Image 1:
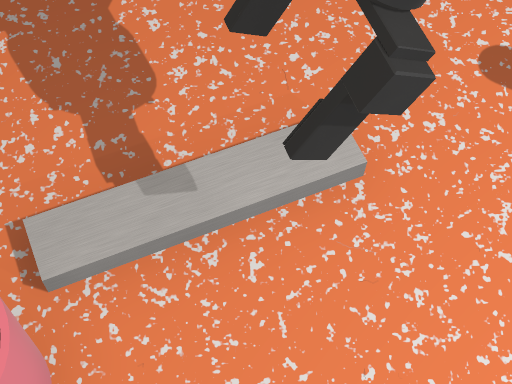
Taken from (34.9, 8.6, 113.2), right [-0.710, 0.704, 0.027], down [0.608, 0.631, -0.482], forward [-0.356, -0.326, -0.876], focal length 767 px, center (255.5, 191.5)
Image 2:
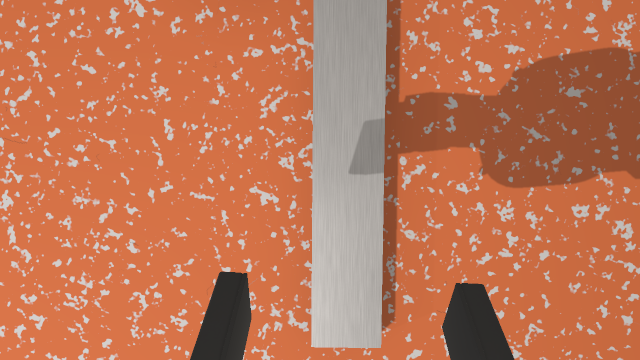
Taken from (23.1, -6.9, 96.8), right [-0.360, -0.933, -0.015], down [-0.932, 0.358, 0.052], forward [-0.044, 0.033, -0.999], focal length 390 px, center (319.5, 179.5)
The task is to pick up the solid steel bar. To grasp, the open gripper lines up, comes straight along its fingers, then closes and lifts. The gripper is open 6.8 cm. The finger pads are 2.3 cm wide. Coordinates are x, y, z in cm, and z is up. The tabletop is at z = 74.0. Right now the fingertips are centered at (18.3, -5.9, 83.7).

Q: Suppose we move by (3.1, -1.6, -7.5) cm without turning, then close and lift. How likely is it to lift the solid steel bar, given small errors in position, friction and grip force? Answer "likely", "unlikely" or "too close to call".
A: too close to call

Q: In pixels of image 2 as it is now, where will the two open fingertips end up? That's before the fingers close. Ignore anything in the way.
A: (284, 182) and (412, 188)

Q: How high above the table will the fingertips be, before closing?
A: 2.1 cm
